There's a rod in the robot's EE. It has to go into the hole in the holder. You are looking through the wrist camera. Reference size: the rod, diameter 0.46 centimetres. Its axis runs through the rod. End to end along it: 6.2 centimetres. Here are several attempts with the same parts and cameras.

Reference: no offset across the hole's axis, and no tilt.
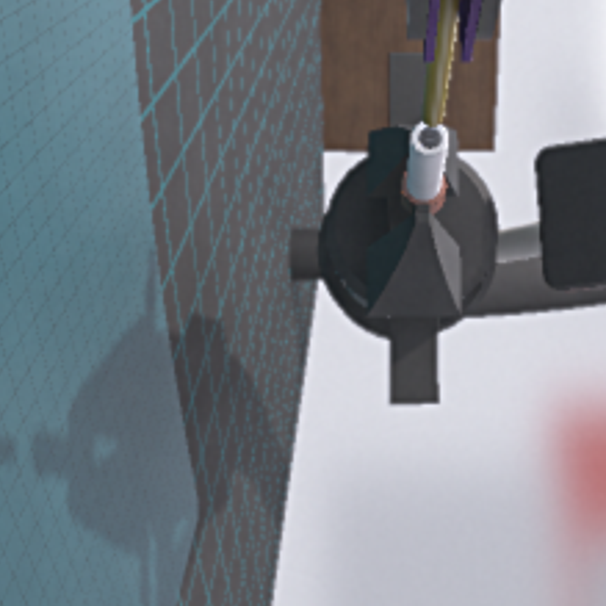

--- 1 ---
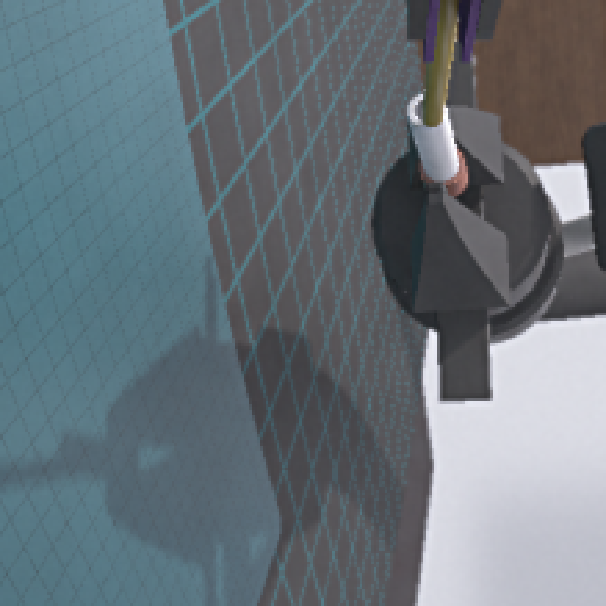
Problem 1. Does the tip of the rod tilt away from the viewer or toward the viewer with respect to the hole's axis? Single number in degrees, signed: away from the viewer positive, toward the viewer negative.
4
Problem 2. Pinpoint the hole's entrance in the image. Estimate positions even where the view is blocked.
[425, 109]

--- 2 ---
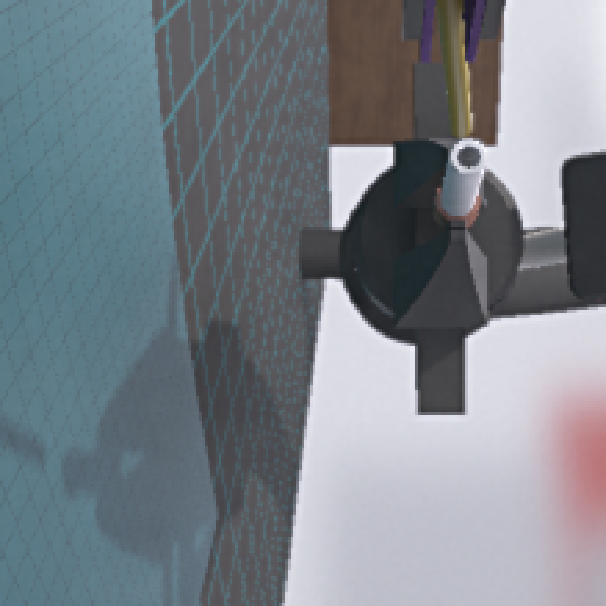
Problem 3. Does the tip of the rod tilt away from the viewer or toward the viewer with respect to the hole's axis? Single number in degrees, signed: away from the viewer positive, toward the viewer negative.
-2
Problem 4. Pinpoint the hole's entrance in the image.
[468, 156]

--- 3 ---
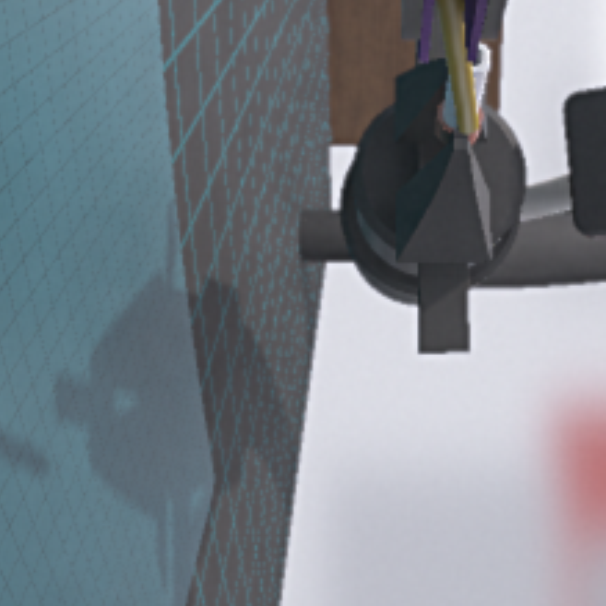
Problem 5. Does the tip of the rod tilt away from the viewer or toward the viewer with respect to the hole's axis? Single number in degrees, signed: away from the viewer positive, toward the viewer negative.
-1
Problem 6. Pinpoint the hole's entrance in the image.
[471, 56]

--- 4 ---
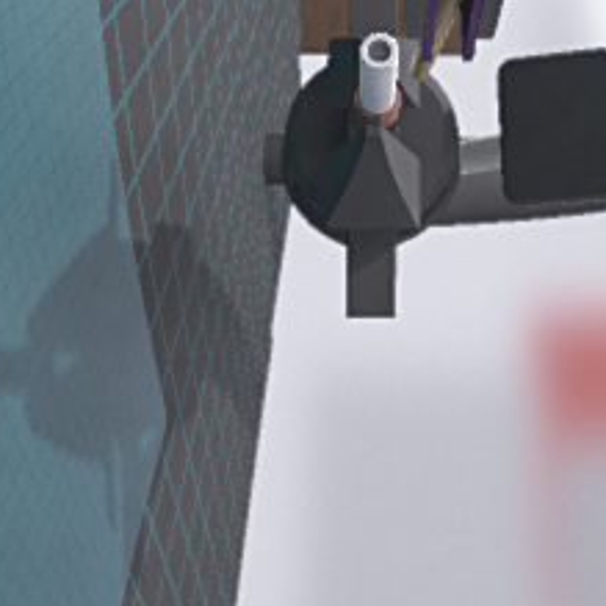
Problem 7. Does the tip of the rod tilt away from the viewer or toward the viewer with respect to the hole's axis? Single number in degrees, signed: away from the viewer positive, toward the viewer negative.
8
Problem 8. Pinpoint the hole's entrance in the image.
[379, 50]

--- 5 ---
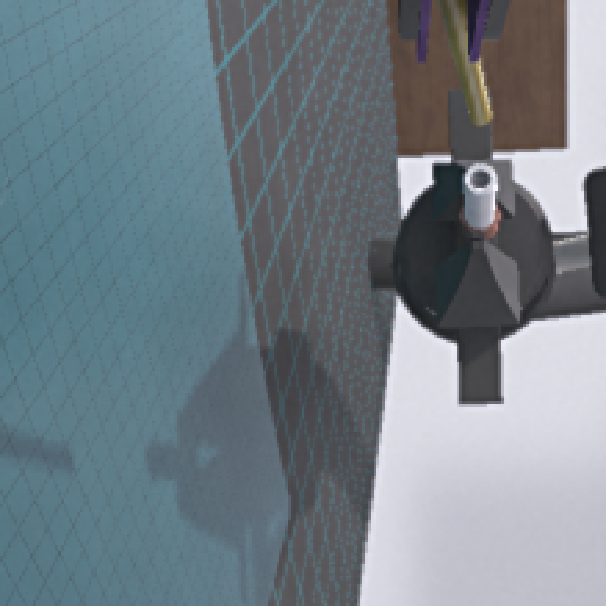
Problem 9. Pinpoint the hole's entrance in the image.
[480, 179]

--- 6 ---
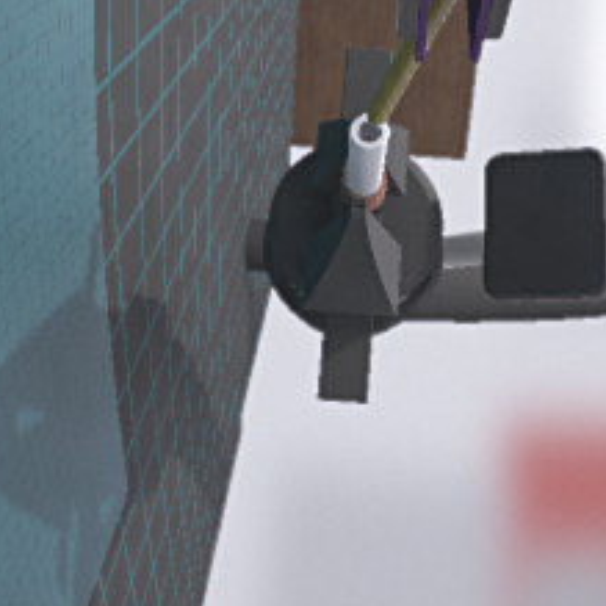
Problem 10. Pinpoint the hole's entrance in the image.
[369, 131]
